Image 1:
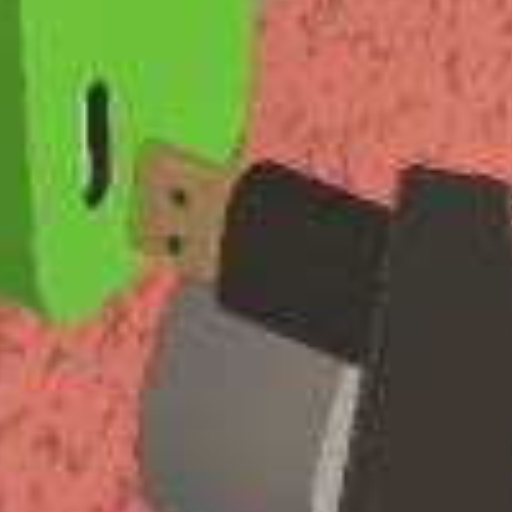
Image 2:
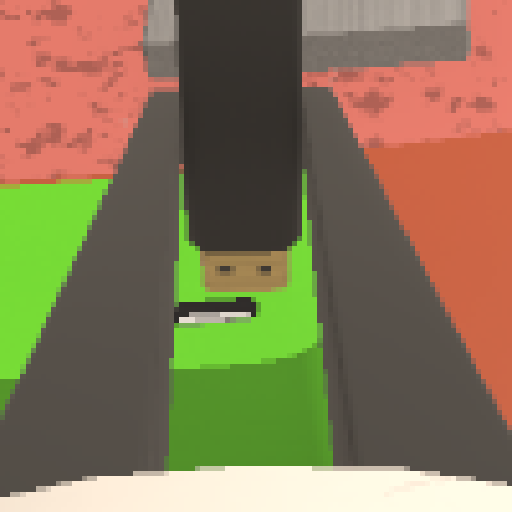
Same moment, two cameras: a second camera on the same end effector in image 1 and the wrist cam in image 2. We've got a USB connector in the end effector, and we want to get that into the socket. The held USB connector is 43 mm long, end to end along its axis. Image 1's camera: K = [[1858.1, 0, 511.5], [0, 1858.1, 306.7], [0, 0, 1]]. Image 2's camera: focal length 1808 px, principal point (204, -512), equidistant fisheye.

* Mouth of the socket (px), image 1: (96, 145)
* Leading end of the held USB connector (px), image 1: (139, 192)
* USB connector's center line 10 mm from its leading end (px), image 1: (282, 251)
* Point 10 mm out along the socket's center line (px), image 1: (242, 191)
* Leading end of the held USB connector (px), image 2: (245, 283)
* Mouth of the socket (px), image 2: (213, 311)
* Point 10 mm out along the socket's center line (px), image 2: (199, 240)
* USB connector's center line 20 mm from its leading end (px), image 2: (241, 132)
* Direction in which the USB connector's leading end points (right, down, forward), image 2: [0.03, 0.93, 0.38]
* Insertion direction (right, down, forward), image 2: [0.13, 0.92, 0.37]
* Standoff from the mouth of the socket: 0.0022 m
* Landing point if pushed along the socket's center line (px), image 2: (248, 299)
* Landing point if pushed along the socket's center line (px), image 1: (107, 182)

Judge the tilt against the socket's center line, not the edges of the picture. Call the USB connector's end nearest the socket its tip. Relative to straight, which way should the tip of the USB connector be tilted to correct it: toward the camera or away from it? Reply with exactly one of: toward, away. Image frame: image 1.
away

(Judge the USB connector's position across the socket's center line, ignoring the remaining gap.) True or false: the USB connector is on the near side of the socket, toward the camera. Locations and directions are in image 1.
False

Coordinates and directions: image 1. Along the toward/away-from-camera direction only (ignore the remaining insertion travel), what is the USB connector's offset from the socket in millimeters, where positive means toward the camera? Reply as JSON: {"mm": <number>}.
{"mm": -3.0}

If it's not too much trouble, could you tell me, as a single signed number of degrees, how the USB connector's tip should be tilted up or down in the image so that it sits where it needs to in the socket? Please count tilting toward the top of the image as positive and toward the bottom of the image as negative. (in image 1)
-5°

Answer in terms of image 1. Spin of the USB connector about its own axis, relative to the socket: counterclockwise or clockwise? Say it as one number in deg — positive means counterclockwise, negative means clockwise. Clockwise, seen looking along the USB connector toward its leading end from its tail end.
0
